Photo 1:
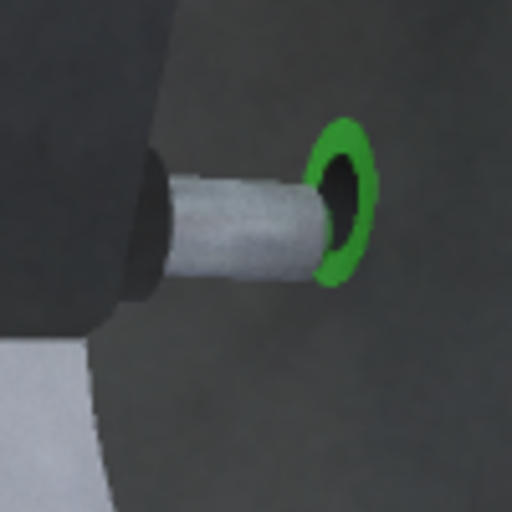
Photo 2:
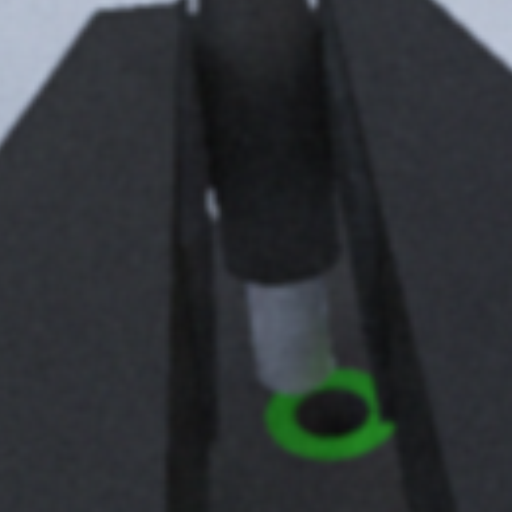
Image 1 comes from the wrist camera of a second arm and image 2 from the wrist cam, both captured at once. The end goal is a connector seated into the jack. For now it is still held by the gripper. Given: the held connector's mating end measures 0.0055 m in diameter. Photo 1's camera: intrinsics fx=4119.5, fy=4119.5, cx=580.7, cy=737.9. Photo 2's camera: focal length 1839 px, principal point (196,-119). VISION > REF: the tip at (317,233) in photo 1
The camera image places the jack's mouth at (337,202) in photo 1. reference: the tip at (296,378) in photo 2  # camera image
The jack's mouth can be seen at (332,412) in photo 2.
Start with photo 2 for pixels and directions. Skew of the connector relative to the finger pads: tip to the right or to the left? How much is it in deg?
0°

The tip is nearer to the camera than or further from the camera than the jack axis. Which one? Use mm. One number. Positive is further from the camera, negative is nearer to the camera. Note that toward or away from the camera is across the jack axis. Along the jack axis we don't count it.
1.7

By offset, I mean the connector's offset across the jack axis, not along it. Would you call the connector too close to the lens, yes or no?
No

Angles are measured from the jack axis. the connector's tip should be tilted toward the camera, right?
no

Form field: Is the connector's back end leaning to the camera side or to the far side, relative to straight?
The back end leans 3° to the far side.

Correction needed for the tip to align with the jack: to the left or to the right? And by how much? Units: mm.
2.4 mm right

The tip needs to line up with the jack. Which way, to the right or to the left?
Right
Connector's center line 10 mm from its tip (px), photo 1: (157,224)
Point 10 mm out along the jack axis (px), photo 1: (179,184)
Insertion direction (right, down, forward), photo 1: [0.87, 0.04, 0.50]
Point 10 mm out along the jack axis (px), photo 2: (321,302)
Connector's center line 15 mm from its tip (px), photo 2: (275,203)
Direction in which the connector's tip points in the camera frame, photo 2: [0.12, 0.93, 0.36]
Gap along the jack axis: 2.1 mm
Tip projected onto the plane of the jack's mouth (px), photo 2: (299,401)
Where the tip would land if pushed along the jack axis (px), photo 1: (350,237)

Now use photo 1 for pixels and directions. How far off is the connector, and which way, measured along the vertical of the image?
1.9 mm toward the bottom

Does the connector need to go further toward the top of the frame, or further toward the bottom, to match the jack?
Further toward the top
